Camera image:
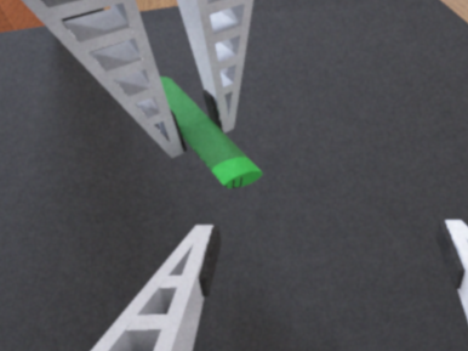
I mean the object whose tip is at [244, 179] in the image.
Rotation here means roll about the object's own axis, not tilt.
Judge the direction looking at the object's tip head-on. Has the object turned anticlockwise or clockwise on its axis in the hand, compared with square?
clockwise
